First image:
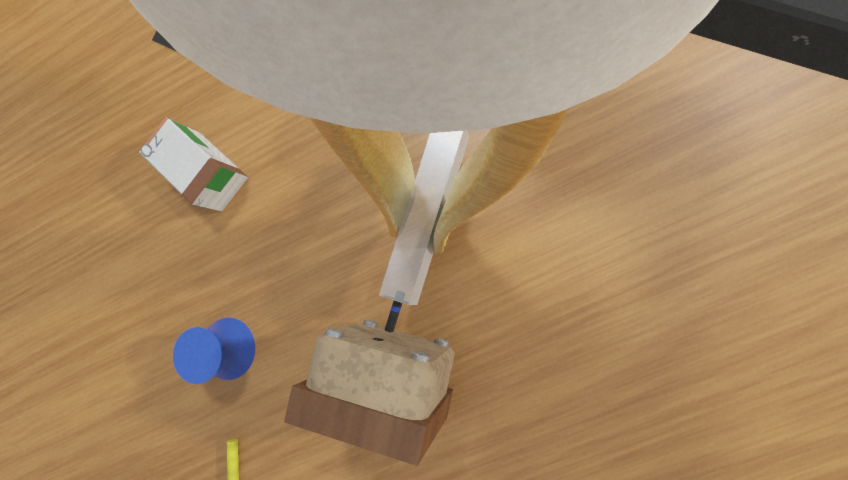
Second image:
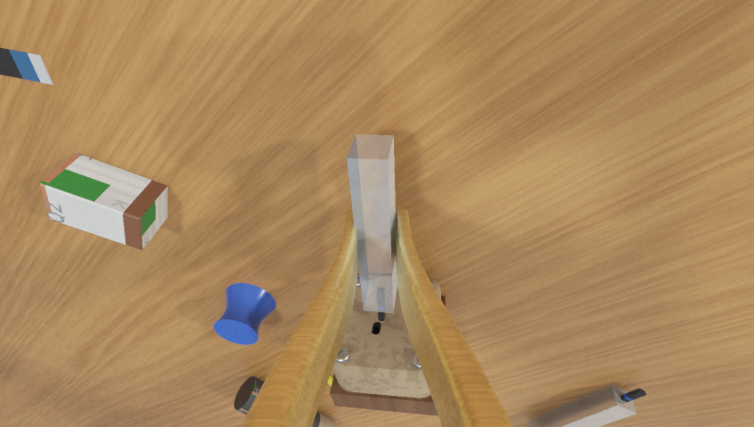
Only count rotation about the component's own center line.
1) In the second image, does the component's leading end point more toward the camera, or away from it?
away
